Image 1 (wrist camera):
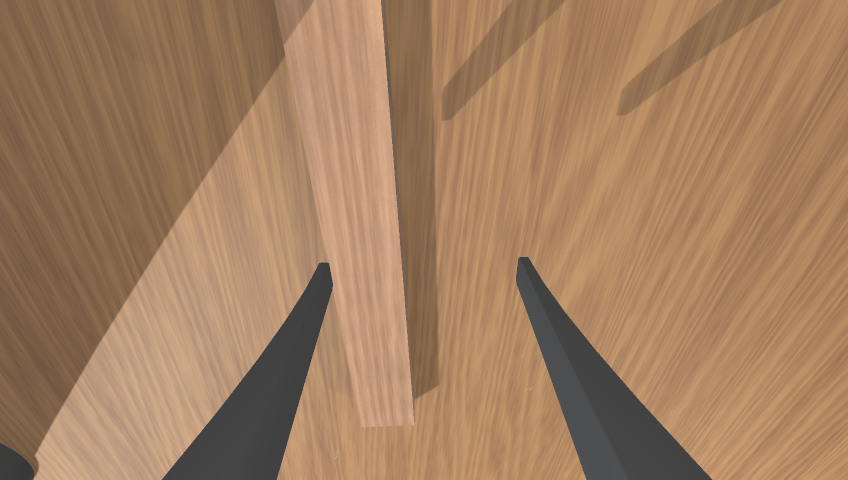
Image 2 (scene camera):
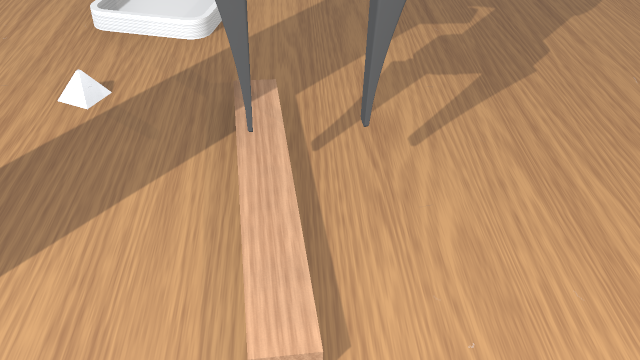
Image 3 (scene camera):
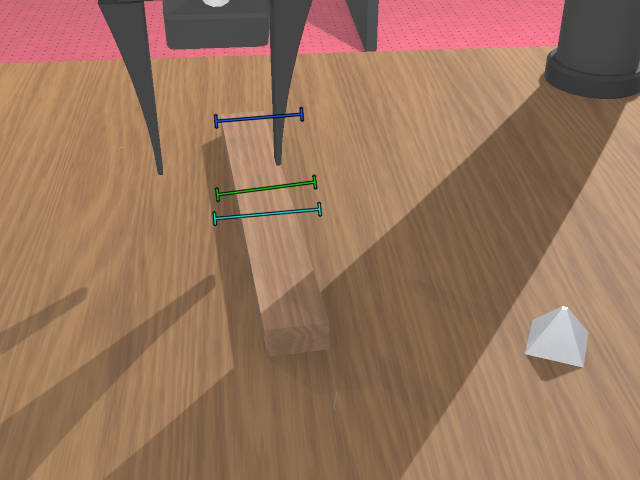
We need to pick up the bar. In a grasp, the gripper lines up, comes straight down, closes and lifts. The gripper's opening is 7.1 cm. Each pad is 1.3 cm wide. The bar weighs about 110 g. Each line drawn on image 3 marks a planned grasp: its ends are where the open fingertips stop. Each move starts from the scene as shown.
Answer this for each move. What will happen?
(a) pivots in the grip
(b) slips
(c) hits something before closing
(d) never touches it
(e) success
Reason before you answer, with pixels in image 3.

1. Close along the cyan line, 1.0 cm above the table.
Open fingertips: [214, 218] and [319, 209]
Way in: clear.
The fingers overlap it by 0.9 cm from their tips.
Width at the pads: 3.5 cm
Once gripped, the pads press on it head-on.
Weight: about 110 g
Center of mass: [264, 210], 0.6 cm horizontally from the middle of where it's gripped
The pads can hold that.
Answer: e

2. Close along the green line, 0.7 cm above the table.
Open fingertips: [217, 194] and [314, 182]
Way in: clear.
The fingers overlap it by 1.2 cm from their tips.
Width at the pads: 3.6 cm
Once gripped, the pads press on it about 5° from head-on.
Weight: about 110 g
Center of mass: [264, 210], 3.3 cm horizontally from the middle of where it's gripped
The pads can hold that.
Answer: e
